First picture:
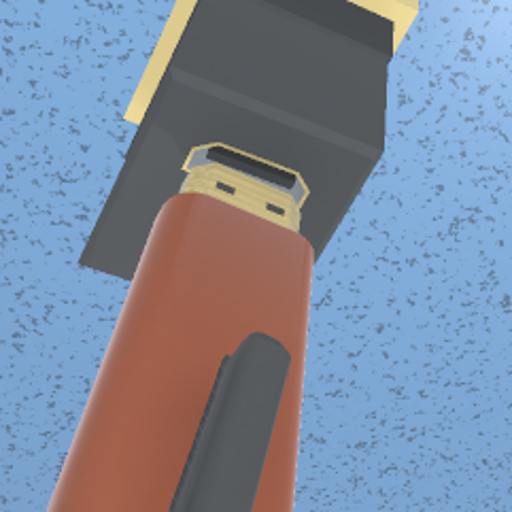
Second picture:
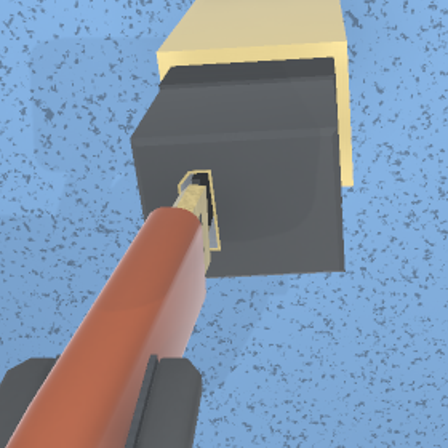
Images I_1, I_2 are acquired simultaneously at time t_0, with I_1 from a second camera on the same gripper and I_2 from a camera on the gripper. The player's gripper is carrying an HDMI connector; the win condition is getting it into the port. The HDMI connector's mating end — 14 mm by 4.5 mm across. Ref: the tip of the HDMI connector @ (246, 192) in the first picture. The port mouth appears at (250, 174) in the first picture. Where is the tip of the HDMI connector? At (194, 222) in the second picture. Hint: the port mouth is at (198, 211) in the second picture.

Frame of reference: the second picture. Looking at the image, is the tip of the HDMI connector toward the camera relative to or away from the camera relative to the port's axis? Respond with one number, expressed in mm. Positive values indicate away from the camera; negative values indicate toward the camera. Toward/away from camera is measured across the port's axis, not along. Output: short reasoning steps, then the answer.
The second picture: tip at (194, 222), port at (198, 211)
The first picture: tip at (246, 192), port at (250, 174)
Let g be the gap along the axis, d the offset away from the second picture's camera, and s the offset to the right in the second picture
s ≈ -0.1 mm
In the second picture it looks 1.8 mm out along the axis: 0.55 g + 0.84 d = 1.8
In the first picture it looks 2.1 mm out along the axis: 0.63 g - 0.42 d + 0.66 s = 2.1
Solving: g = 3.4 mm, d = -0.1 mm
=> -0.1

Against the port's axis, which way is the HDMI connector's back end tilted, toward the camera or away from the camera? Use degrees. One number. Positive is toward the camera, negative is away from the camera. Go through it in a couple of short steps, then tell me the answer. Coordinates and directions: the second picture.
If it were straight, the HDMI connector would be seen about 34° from end-on
It's seen about 36° from end-on
Its back end leans 36 - 34 = 2° away from the camera, so its tip points toward the camera
=> -2

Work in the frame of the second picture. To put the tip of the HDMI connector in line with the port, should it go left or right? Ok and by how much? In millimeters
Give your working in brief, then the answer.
Tip at (194, 222), port at (198, 211)
Gap along the axis ≈ 3.4 mm
Pushed straight in, it lands at (198, 211)
Its miss has a component of 0.4 px left
Scale that way ≈ 6.09 px/mm
Offset = 0.4 / 6.09 = 0.1 mm
=> Right, 0.1 mm

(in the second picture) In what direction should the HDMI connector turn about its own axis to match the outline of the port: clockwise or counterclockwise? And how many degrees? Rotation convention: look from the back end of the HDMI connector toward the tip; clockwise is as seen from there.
Counterclockwise, 4 deg

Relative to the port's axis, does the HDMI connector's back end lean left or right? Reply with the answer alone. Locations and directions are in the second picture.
Left

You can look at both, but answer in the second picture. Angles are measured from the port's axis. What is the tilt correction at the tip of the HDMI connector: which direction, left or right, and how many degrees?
Left, 6°

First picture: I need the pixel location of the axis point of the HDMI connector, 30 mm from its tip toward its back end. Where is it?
(203, 388)

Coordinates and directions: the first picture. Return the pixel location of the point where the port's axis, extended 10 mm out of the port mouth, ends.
(235, 229)

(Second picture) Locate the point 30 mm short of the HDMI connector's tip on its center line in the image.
(124, 365)

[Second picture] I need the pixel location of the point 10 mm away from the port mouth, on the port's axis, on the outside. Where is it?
(187, 247)

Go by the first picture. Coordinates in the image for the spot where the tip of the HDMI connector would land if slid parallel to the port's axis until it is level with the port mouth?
(250, 174)
